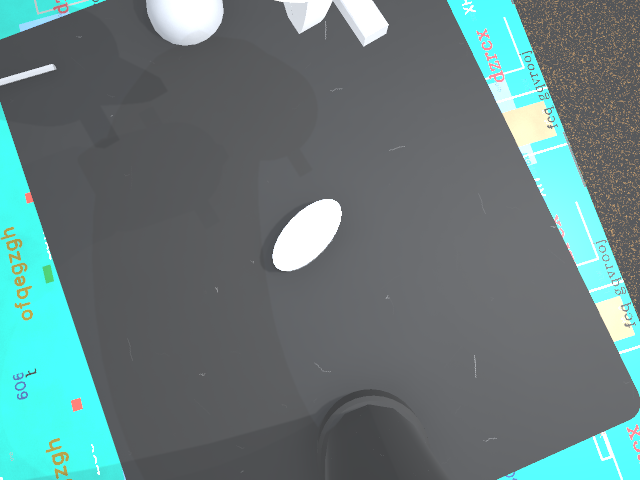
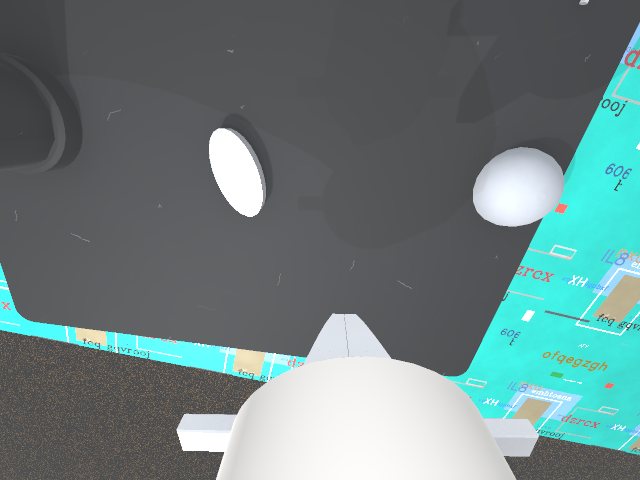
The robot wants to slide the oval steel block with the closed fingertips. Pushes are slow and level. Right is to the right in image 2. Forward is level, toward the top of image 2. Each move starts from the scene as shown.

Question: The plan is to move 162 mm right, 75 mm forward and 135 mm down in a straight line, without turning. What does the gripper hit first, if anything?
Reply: The dome

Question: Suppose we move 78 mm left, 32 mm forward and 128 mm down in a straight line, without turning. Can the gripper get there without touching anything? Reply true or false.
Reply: false

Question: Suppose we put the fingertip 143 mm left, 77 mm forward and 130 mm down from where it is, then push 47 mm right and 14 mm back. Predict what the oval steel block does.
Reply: It slides, and turns clockwise by about 10° (seen from above).

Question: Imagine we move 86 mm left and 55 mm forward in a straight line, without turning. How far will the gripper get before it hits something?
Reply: All the way

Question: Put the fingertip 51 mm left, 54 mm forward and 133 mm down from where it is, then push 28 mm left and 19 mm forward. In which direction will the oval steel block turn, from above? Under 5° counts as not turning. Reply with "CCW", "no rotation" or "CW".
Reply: CCW

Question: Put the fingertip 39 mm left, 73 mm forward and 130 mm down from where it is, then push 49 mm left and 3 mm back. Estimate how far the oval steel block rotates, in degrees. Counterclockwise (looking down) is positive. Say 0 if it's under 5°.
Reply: 36

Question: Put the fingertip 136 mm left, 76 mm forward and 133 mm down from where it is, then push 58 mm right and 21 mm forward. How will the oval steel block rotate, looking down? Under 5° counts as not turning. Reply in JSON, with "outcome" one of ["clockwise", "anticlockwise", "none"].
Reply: {"outcome": "clockwise"}

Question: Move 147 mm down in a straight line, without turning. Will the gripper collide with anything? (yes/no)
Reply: yes

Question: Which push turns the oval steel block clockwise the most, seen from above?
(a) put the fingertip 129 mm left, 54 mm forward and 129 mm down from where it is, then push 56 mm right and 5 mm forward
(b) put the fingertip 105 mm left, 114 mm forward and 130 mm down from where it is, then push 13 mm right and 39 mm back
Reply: (a)

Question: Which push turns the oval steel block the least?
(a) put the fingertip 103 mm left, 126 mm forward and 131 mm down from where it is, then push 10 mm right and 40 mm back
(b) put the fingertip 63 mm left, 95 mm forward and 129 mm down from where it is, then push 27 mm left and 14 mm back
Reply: (a)
